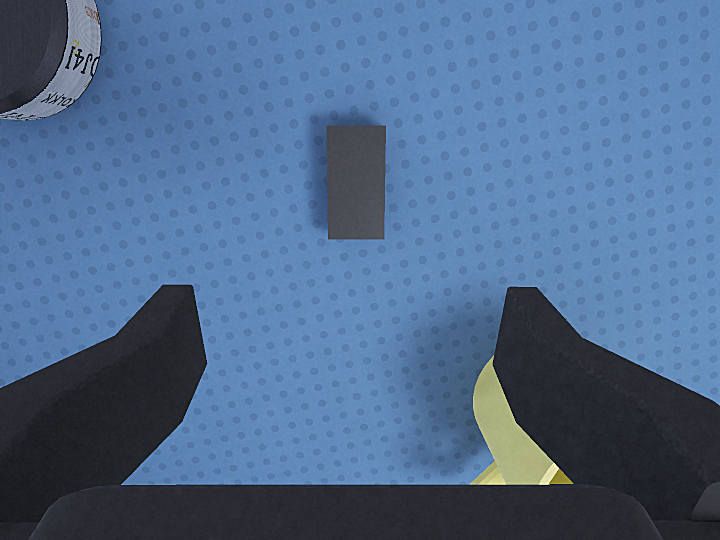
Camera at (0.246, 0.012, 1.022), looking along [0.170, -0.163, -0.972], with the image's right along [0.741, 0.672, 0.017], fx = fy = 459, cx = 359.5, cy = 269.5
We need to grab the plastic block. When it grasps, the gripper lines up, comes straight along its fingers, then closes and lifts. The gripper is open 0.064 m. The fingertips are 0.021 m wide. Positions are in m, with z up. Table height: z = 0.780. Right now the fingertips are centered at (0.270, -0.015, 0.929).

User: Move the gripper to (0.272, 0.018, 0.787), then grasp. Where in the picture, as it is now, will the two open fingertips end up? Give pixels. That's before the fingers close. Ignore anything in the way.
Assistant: (335, 184) and (461, 185)

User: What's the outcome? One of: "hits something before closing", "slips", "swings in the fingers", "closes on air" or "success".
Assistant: hits something before closing
